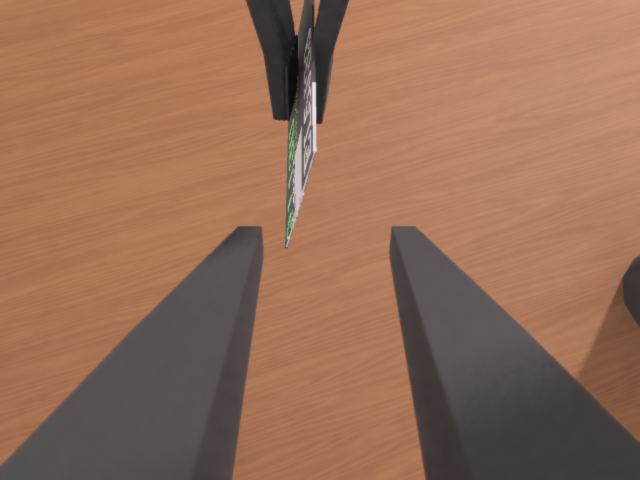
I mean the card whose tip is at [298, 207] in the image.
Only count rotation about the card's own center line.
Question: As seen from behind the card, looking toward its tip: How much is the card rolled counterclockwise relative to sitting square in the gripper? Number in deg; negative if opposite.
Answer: 11
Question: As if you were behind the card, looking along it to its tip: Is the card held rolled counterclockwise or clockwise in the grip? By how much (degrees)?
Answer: 11 deg counterclockwise
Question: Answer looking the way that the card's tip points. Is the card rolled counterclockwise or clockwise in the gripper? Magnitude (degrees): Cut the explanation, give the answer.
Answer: 11 deg counterclockwise
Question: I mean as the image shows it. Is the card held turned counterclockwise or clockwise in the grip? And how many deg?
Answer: 11 deg clockwise
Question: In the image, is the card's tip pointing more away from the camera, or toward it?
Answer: toward
